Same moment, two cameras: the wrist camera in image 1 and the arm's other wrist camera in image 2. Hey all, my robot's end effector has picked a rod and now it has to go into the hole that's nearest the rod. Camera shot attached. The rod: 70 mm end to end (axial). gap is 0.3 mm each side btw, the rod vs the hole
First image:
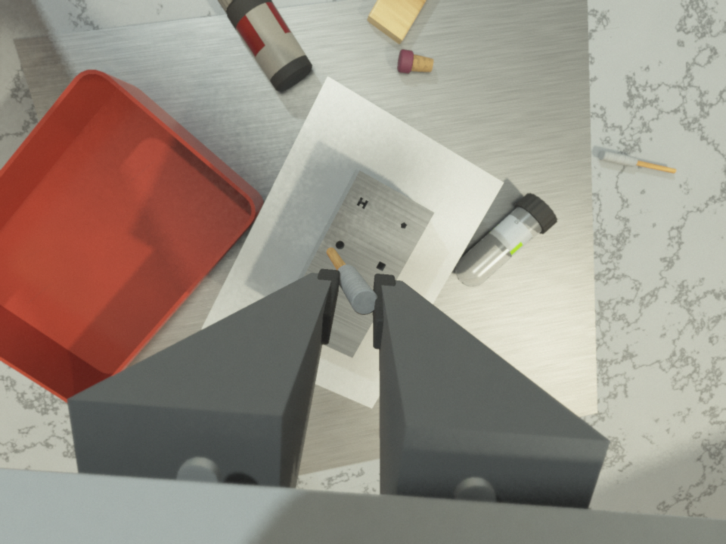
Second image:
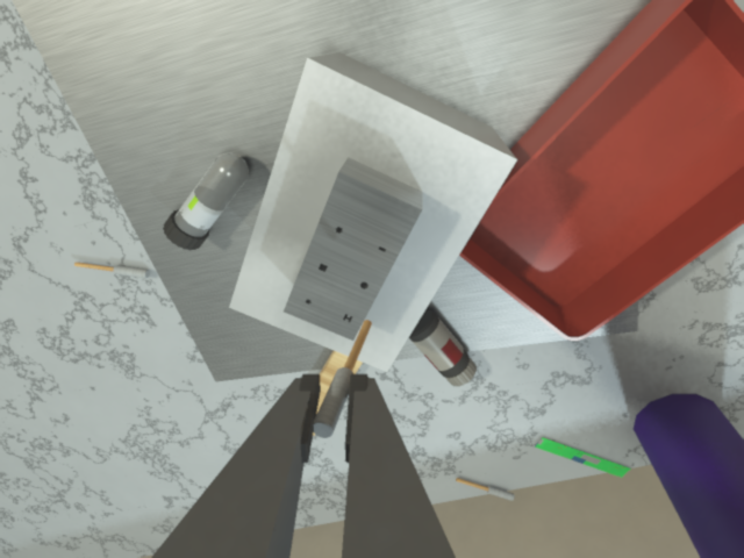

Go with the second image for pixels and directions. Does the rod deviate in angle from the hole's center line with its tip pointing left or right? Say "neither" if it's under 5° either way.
right
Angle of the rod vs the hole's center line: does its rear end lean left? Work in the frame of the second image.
yes
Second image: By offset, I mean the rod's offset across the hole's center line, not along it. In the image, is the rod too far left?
No
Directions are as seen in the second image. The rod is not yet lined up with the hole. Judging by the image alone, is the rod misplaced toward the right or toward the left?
Toward the right
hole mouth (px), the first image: (340, 245)
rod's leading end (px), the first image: (331, 251)
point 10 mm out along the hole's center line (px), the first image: (340, 248)
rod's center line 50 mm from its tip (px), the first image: (352, 283)
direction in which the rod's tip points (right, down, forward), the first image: [-0.24, -0.25, 0.94]
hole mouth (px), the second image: (364, 285)
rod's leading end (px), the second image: (367, 323)
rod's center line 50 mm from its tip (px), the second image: (338, 392)
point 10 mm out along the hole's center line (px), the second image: (361, 294)
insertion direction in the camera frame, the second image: [0.11, -0.49, 0.87]
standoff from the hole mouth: 32.8 mm
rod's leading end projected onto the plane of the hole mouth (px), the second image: (374, 289)
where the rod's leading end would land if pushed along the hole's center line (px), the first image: (329, 240)
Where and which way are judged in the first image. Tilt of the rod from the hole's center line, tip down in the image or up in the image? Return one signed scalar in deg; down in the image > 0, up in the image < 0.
-2
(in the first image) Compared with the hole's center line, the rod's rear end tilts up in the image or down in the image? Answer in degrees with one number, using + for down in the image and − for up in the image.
2
